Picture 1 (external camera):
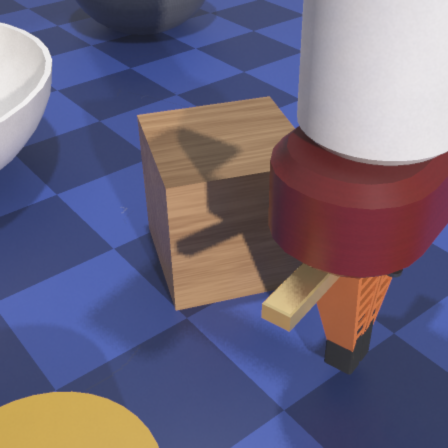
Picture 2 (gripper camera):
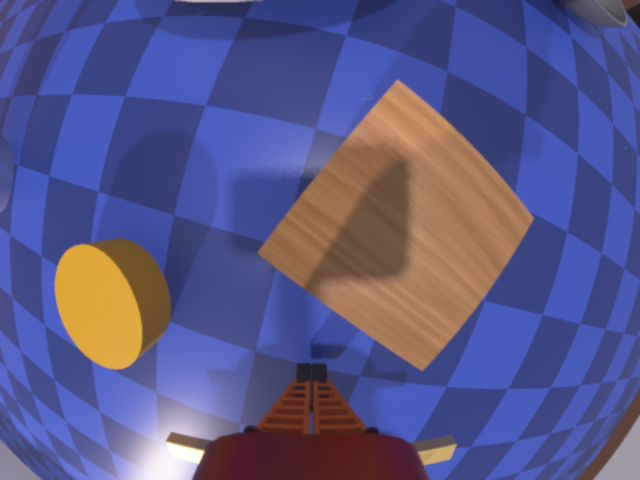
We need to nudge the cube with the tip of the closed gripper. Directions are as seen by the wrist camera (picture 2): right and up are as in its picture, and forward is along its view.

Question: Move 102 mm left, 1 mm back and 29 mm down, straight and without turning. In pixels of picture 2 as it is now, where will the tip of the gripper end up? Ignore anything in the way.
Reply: (145, 395)

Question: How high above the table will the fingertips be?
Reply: 8 mm

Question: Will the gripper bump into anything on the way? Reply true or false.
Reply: false

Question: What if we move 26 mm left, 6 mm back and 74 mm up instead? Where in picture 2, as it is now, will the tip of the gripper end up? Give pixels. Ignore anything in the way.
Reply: (252, 220)

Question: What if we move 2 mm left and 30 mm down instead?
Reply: (309, 417)

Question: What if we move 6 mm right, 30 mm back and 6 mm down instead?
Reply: (325, 414)
